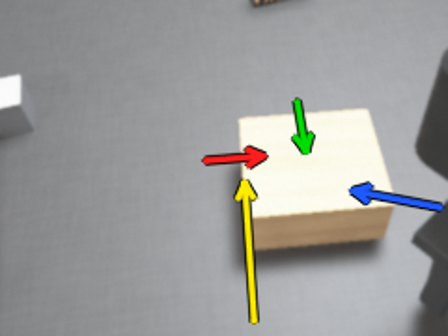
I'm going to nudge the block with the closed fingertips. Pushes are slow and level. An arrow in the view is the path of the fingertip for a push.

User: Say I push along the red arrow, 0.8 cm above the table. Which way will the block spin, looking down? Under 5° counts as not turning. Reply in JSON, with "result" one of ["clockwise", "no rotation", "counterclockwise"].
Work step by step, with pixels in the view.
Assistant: The push goes from [206, 160] to [263, 156].
In the view, it goes mostly right.
The center of mass is at [310, 177]. Projected to the push's height, it's at [309, 185].
The push's line passes above the center of mass.
Pushing right, above the center of mass, turns it clockwise.
Answer: {"result": "clockwise"}
